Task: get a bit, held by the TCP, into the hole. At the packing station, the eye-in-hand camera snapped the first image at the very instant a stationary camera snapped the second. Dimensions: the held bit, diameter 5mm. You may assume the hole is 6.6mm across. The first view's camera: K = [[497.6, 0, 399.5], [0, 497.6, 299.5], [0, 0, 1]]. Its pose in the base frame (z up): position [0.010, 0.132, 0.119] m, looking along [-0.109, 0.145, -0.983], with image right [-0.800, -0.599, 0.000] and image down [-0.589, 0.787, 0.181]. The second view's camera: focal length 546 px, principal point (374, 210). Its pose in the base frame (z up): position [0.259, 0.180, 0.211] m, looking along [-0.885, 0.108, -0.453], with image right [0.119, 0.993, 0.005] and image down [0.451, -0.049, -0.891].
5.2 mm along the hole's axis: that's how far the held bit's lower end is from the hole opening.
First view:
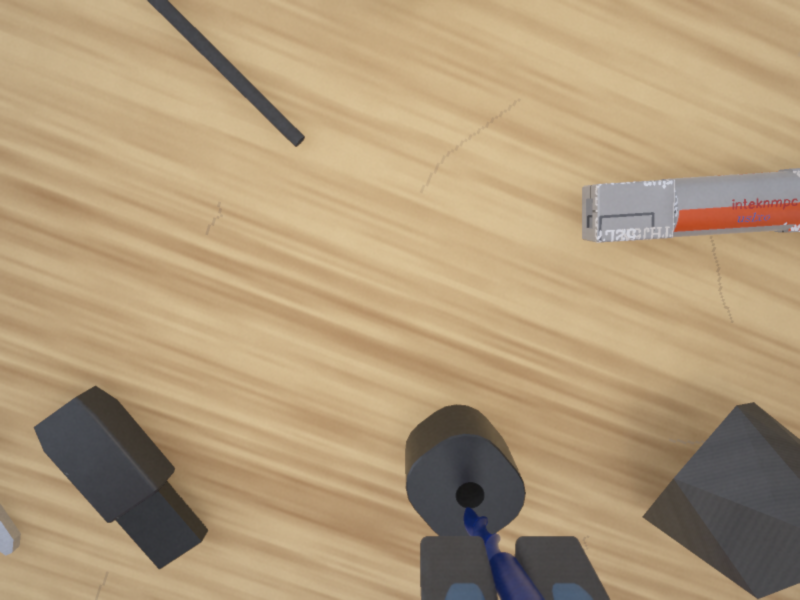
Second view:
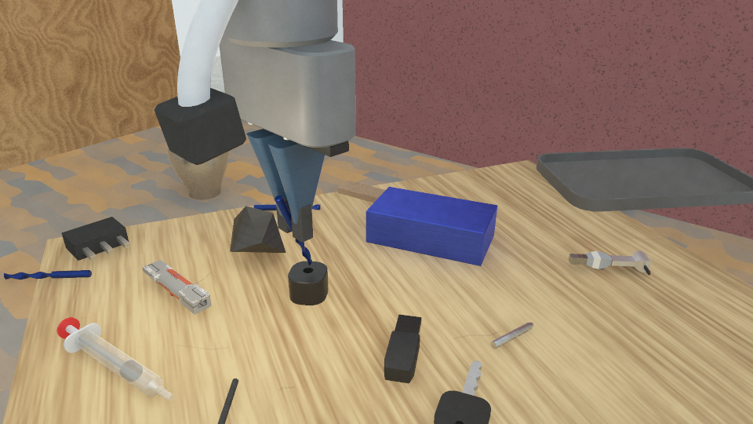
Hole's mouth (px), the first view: (470, 495)
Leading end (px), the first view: (473, 517)
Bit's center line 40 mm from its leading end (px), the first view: (516, 591)
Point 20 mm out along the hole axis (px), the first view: (485, 556)
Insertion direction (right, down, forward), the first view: [0.00, -0.18, 0.98]
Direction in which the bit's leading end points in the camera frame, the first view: [0.00, 0.18, 0.98]
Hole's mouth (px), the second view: (308, 270)
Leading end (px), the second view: (310, 262)
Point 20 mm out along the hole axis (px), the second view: (306, 243)
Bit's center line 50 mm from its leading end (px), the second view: (282, 205)
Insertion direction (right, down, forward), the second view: [-0.01, 0.89, 0.45]
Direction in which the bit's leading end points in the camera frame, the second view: [0.25, 0.72, 0.64]
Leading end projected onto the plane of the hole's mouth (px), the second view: (310, 269)
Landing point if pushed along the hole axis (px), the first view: (469, 503)

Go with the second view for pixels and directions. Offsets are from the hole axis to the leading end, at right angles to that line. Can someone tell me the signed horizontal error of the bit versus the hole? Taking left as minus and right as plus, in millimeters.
+1.6 mm

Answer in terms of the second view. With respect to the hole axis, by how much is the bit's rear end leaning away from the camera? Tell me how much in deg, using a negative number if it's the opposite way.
-12

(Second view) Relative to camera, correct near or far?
Near

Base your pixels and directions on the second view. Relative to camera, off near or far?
Far

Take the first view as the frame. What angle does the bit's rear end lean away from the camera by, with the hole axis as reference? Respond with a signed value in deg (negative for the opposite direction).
-20
